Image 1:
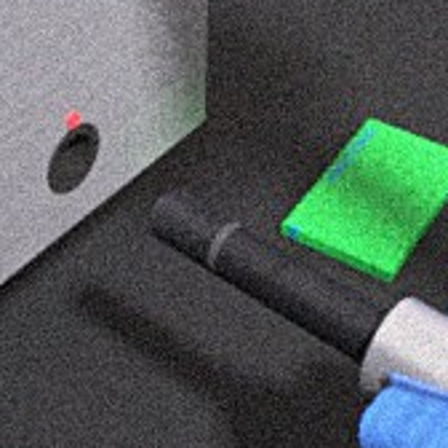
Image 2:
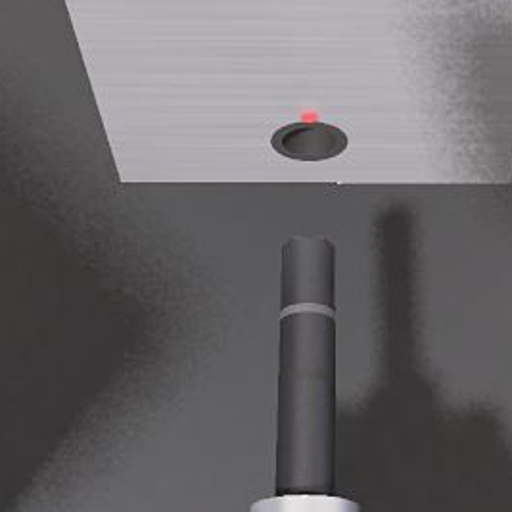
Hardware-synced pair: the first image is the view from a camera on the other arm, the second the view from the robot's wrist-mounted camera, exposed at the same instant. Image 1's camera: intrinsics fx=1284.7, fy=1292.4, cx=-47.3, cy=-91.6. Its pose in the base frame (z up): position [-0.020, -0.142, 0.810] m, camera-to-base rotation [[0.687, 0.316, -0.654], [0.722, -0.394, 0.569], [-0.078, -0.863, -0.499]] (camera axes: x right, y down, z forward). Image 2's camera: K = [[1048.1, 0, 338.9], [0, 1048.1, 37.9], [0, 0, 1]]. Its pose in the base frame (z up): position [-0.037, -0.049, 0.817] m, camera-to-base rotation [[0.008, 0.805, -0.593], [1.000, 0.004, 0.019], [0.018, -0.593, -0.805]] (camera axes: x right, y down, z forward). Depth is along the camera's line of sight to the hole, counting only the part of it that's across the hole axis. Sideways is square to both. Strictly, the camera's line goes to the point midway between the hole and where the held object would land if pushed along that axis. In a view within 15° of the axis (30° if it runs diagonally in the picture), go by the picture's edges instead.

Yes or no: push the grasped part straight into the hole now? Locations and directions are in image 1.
Yes. It's lined up and straight, so slide it straight in.

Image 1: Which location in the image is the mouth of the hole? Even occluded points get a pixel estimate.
(73, 158)

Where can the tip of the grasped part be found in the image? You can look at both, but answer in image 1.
(161, 210)

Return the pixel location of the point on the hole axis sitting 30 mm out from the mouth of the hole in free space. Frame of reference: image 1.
(274, 278)

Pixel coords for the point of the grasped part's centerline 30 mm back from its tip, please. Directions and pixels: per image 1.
(389, 346)

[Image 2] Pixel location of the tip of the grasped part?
(308, 242)

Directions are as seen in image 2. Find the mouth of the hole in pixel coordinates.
(309, 141)

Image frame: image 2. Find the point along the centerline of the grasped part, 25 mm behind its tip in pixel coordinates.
(305, 458)

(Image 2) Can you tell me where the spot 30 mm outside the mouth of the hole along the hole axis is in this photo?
(306, 373)

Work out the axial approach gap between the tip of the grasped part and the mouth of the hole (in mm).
14.1 mm

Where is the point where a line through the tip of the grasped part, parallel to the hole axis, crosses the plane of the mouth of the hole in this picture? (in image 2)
(309, 141)

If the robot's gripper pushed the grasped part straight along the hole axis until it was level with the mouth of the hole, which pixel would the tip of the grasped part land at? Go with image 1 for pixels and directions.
(73, 158)
